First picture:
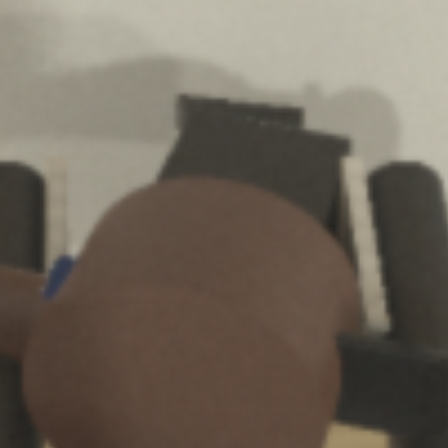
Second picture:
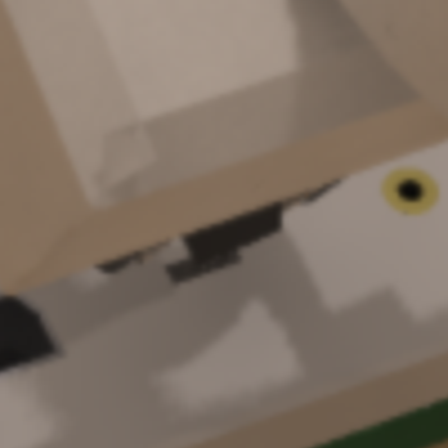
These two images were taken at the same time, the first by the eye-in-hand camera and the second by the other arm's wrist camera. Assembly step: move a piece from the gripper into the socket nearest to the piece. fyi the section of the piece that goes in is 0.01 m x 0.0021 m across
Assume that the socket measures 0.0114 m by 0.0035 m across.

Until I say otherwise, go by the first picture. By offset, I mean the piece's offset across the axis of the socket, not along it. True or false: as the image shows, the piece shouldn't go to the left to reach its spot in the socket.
False

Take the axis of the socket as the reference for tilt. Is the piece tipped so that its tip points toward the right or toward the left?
Its tip points toward the right.

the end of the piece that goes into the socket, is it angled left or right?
right

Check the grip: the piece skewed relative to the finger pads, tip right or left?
right

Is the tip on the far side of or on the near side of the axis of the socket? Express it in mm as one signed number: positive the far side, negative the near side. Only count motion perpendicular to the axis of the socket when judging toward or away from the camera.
0
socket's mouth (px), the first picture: (239, 119)
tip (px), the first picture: (281, 135)
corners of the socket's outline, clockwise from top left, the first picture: (176, 93), (305, 108), (301, 144), (173, 130)
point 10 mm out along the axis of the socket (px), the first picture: (234, 171)
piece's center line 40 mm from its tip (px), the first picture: (180, 381)
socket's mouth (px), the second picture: (203, 263)
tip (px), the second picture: (228, 248)
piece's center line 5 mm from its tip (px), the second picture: (227, 232)
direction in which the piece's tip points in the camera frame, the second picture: [0.19, 0.46, 0.87]
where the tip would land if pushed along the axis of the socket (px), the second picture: (226, 255)
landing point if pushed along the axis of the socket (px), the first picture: (282, 124)
